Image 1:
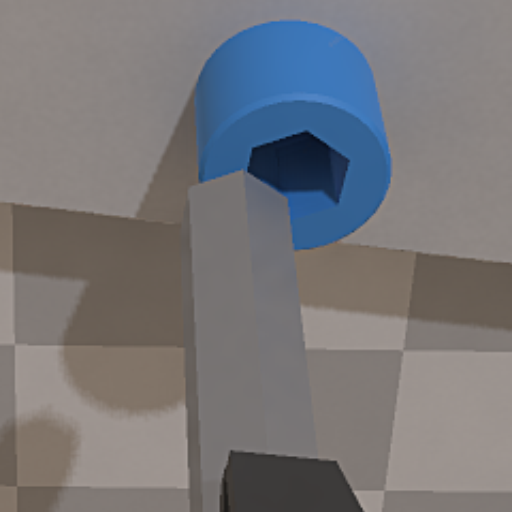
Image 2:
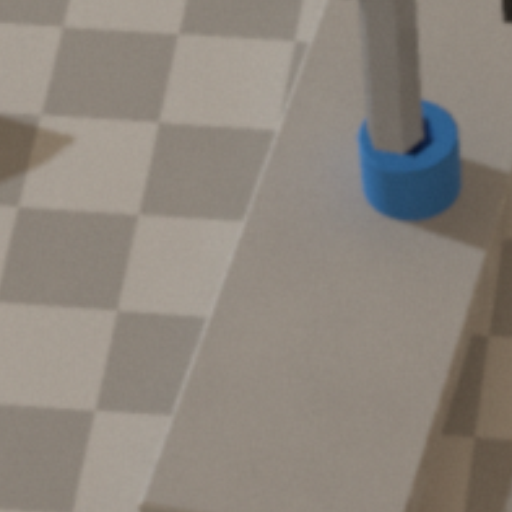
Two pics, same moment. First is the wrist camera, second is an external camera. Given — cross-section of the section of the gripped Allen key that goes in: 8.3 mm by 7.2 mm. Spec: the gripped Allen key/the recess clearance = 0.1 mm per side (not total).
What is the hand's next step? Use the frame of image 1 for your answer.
Move the gripped Allen key 5 mm to the right and 2 mm further from the camera. Then slide it straight in.
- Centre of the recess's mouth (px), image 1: (295, 177)
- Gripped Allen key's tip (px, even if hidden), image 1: (233, 211)
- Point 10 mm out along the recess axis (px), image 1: (306, 258)
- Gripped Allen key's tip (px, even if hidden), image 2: (395, 135)
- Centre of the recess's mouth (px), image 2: (408, 134)
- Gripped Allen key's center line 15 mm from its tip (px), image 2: (391, 66)
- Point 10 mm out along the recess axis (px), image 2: (404, 89)
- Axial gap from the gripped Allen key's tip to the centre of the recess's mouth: 6 mm
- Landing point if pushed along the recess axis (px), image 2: (397, 160)
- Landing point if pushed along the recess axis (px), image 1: (229, 165)
